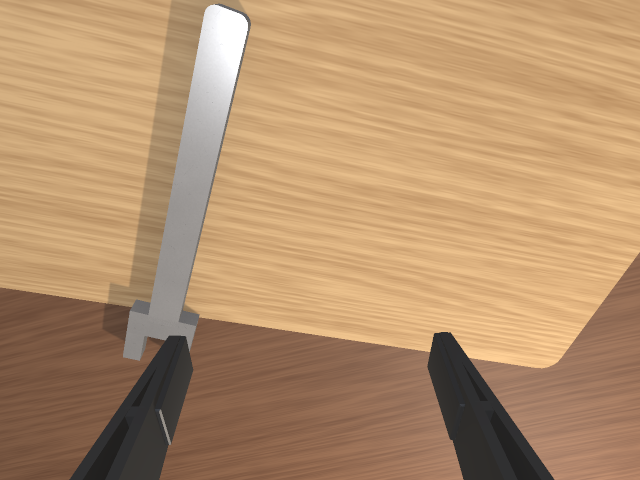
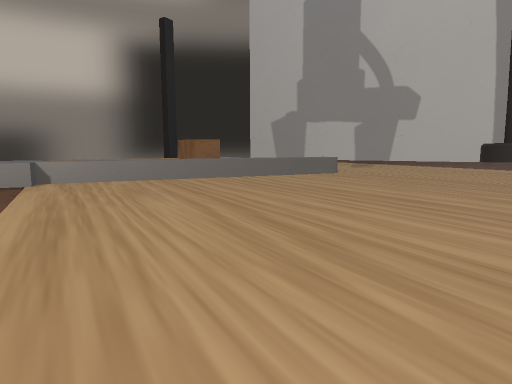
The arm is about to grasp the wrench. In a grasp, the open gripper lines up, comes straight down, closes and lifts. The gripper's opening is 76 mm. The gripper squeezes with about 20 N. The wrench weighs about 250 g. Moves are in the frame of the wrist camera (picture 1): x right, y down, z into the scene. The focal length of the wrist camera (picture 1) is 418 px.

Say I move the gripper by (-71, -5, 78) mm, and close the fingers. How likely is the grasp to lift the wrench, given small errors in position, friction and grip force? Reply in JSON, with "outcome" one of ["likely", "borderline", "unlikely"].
{"outcome": "unlikely"}
